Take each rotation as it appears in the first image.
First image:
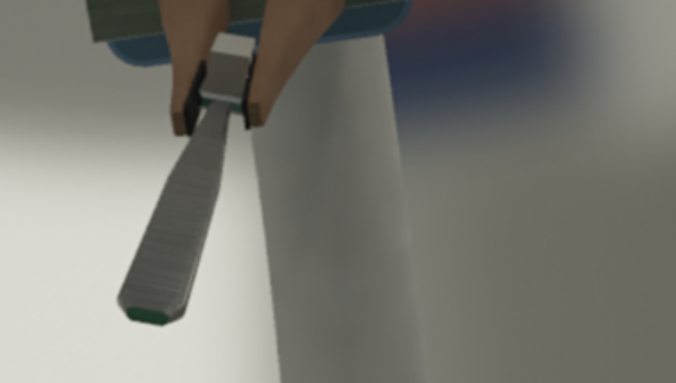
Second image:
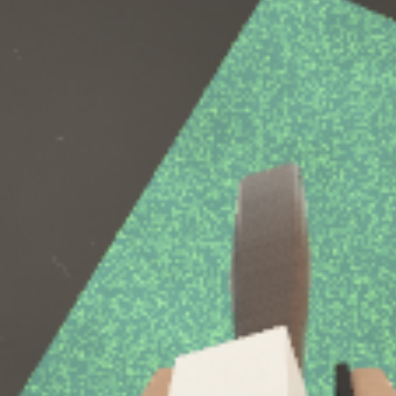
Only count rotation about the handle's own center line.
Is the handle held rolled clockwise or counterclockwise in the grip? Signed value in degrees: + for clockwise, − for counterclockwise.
+17
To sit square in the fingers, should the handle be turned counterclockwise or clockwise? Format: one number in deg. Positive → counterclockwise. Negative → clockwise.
+17
